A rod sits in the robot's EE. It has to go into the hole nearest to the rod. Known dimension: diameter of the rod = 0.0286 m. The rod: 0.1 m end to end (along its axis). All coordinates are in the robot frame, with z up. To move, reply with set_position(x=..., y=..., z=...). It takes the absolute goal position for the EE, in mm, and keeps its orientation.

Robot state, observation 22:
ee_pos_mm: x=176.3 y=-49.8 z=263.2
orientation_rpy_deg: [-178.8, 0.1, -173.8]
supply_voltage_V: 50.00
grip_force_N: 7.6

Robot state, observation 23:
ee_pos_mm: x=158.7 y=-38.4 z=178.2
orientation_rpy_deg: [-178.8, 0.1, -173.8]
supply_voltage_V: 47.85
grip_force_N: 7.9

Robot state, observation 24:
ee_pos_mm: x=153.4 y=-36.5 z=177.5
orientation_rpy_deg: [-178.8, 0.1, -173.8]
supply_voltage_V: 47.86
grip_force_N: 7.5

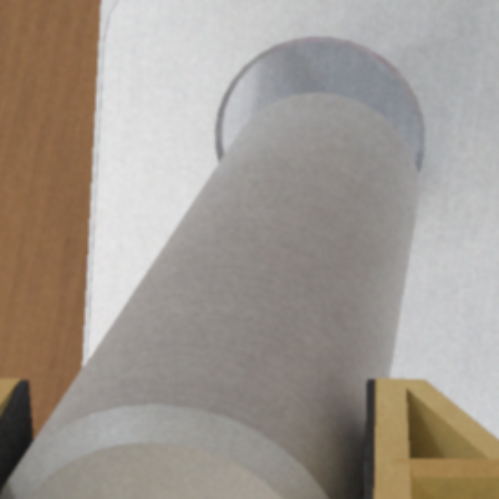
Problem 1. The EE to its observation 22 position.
set_position(x=176.3, y=-49.8, z=263.2)
